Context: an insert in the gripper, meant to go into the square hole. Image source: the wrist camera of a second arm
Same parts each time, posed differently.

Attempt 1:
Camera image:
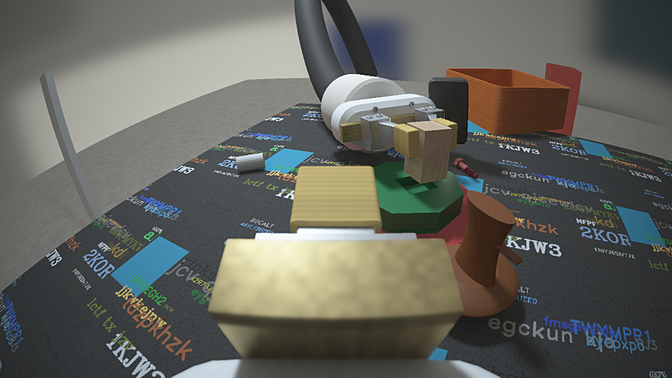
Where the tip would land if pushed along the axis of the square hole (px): [424, 183]

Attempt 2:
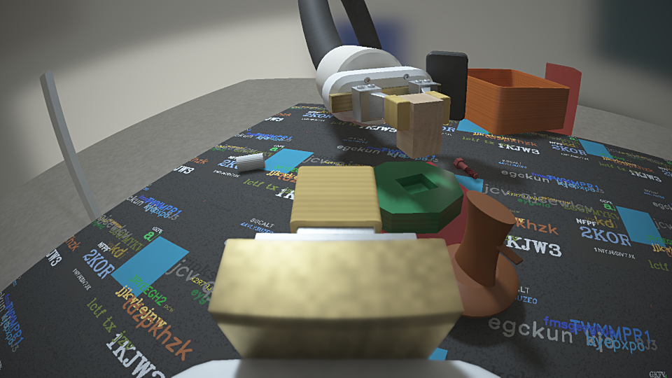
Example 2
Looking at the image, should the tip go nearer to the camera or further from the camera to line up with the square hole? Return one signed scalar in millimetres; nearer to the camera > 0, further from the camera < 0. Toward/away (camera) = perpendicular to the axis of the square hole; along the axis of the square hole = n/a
0.0
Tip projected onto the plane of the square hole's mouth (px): [416, 183]

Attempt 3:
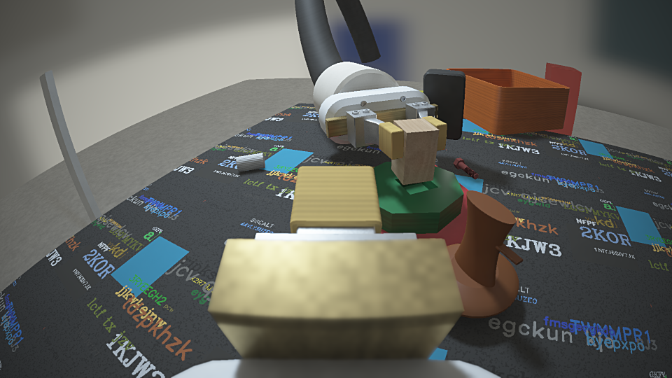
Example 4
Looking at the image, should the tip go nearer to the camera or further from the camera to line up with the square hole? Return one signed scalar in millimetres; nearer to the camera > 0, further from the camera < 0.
-5.7
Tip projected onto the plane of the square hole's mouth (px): [411, 186]
